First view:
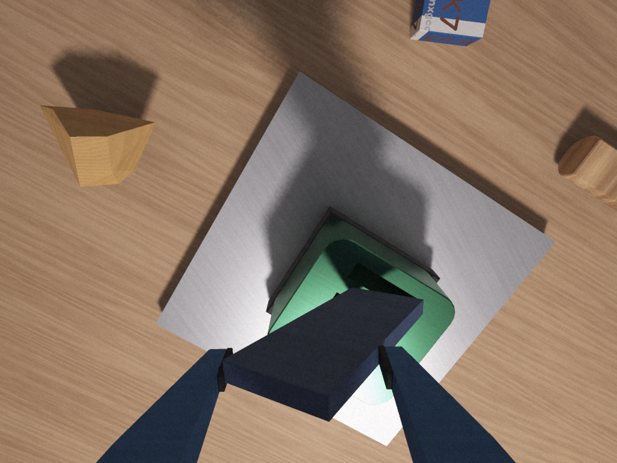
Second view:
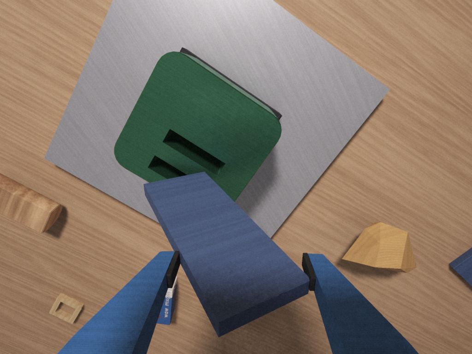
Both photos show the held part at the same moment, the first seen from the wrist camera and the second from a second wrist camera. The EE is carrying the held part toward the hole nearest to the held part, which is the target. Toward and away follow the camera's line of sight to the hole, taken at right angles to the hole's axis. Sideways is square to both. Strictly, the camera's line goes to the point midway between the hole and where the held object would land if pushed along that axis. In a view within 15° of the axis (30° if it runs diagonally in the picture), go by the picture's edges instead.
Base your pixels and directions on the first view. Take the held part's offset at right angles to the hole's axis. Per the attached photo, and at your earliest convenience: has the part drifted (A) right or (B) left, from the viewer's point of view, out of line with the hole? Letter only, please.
B
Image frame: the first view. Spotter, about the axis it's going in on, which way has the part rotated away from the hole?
Counterclockwise
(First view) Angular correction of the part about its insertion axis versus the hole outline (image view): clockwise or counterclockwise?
clockwise
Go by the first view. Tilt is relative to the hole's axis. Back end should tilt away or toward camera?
away
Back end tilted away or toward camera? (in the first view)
toward
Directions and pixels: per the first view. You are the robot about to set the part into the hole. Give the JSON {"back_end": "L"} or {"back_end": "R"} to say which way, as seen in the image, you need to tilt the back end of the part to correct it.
{"back_end": "R"}
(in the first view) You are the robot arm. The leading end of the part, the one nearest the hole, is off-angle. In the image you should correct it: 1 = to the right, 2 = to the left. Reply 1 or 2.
2
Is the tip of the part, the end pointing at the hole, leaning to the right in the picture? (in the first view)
Yes
